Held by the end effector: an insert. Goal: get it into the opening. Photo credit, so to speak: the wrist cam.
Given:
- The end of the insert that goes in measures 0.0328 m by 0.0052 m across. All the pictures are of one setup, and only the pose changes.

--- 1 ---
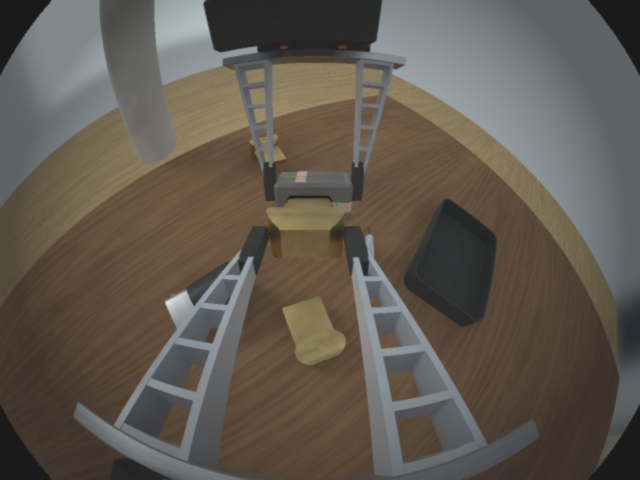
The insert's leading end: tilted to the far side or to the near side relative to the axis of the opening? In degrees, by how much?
0 degrees
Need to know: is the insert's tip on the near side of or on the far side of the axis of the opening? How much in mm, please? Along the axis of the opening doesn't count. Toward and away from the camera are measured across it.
0.0 mm

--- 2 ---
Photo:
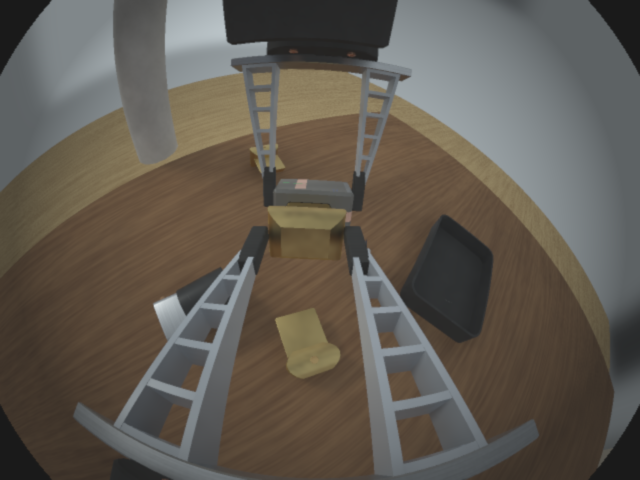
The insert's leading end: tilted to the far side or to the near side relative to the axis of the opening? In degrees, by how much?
0 degrees
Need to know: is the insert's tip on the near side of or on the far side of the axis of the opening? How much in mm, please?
0.0 mm

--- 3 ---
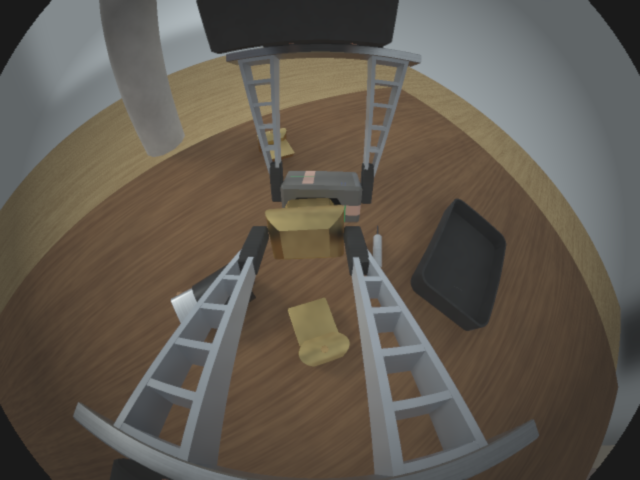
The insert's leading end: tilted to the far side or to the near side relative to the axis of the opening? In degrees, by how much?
3 degrees to the far side
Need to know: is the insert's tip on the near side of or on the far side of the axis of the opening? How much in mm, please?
1.0 mm to the far side

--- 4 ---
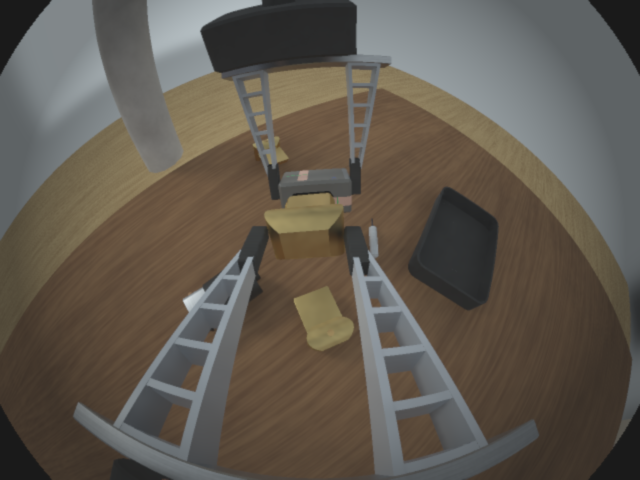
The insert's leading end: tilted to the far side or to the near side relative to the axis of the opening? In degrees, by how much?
3 degrees to the near side
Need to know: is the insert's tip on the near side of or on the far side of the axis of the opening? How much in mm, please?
5.7 mm to the near side

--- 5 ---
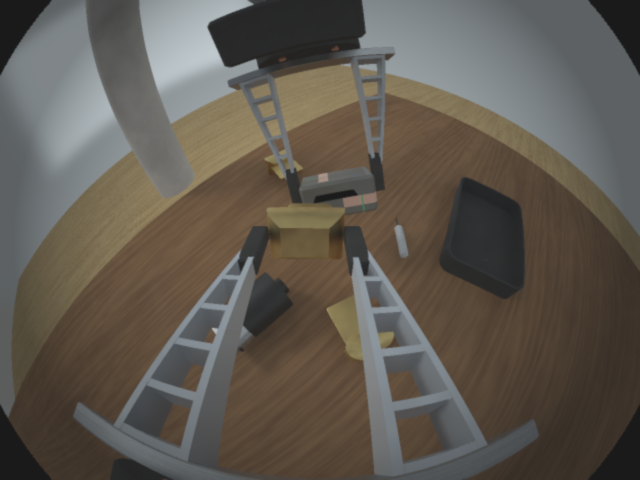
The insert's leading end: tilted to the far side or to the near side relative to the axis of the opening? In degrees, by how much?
1 degree to the far side
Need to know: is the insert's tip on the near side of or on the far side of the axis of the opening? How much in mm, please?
3.6 mm to the far side

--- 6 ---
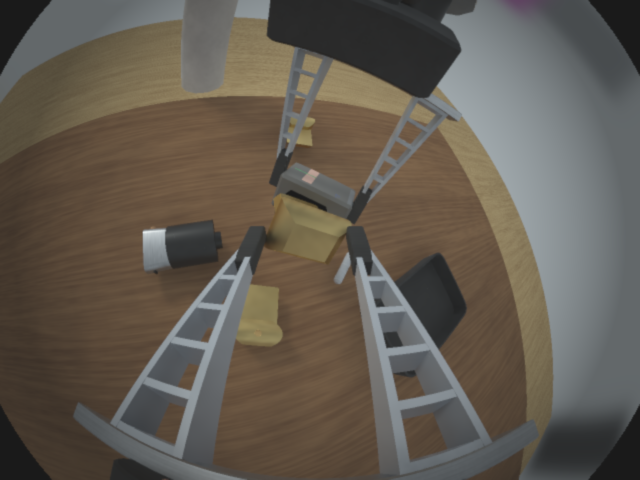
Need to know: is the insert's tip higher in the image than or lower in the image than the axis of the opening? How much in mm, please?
2.2 mm higher

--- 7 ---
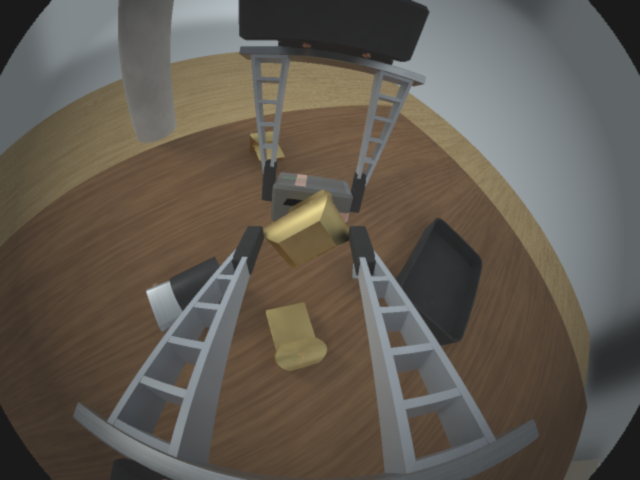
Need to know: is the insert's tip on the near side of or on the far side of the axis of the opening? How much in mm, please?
2.2 mm to the near side

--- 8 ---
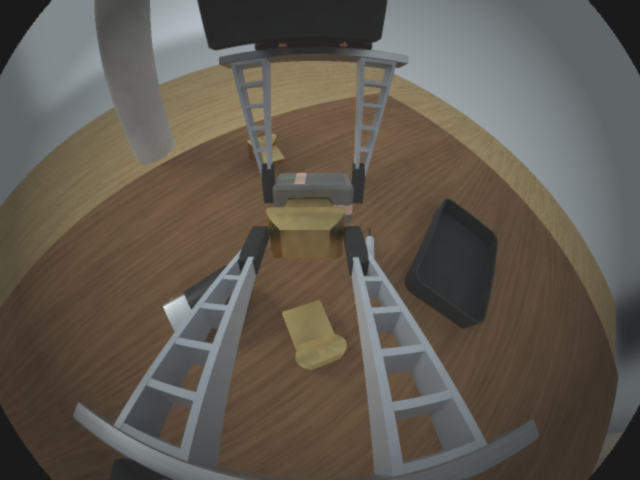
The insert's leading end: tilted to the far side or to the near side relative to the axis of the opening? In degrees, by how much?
0 degrees
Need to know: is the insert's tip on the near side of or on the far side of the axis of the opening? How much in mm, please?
0.0 mm
